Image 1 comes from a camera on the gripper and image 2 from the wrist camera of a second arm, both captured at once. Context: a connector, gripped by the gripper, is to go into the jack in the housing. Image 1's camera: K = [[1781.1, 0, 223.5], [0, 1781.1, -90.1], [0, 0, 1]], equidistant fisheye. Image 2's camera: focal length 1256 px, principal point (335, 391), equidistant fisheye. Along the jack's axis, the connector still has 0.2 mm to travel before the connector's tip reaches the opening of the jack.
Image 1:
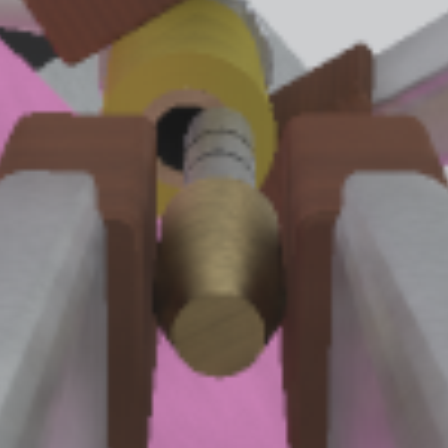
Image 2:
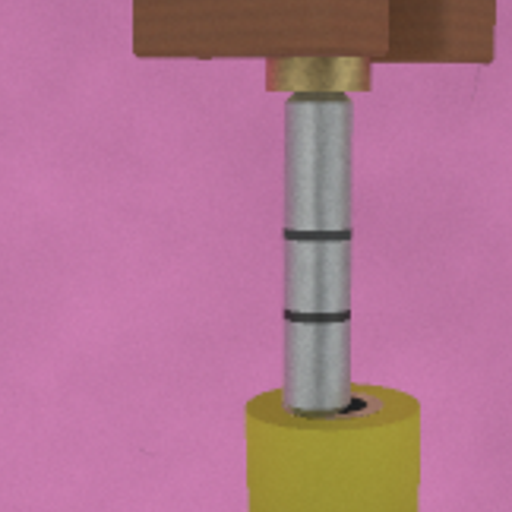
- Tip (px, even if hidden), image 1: (219, 136)
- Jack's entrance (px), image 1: (187, 138)
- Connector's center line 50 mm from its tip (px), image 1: (218, 324)
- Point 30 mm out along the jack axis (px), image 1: (192, 236)
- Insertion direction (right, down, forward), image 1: [-0.03, -0.14, 0.99]
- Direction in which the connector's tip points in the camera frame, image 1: [0.00, -0.13, 0.99]
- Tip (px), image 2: (316, 410)
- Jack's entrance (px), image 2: (332, 405)
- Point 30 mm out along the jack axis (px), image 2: (329, 93)
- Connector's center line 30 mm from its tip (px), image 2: (318, 91)
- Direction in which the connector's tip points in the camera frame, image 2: [-0.01, 0.97, 0.24]
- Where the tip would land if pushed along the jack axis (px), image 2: (316, 413)
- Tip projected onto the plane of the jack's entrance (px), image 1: (219, 136)
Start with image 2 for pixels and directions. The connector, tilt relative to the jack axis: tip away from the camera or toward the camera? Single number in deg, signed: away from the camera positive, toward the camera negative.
-1.5
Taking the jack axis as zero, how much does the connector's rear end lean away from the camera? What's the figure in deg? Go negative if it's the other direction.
1.5
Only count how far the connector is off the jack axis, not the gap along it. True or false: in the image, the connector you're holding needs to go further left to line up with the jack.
False
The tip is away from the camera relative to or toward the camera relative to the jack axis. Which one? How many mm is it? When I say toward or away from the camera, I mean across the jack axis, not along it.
Toward, 2.7 mm
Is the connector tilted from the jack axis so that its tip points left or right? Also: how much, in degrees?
Left, 1.0°
